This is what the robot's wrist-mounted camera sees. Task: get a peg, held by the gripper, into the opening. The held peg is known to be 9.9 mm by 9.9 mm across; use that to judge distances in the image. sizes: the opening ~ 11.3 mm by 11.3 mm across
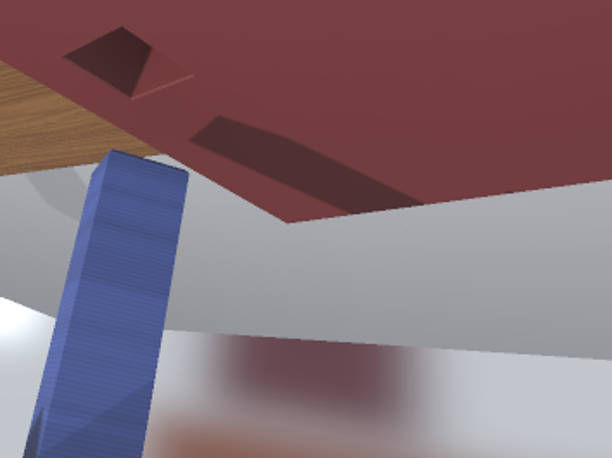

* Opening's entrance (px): (126, 66)
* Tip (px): (139, 169)
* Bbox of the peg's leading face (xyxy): [96, 149, 185, 188]
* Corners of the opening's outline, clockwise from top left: (63, 58), (121, 28), (192, 75), (131, 99)
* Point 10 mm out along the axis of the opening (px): (109, 140)
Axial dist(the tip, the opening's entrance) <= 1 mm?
No
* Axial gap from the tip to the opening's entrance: 9.6 mm
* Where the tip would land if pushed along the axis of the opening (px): (153, 103)
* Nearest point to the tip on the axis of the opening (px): (109, 137)
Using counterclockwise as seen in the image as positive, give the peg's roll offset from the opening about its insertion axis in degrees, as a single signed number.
25
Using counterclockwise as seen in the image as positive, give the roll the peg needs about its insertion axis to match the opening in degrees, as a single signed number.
-25
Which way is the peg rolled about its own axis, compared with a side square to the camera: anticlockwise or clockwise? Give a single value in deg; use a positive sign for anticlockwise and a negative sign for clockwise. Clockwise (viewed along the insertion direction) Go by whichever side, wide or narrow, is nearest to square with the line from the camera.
-12
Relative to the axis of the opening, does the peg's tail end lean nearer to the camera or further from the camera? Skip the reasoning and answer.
Further
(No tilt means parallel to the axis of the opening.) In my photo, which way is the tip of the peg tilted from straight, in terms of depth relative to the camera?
Toward the camera
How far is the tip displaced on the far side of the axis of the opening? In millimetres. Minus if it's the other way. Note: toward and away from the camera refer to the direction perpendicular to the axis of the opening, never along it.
7.6
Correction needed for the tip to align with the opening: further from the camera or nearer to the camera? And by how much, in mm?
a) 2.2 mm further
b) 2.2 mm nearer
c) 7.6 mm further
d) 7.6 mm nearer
d
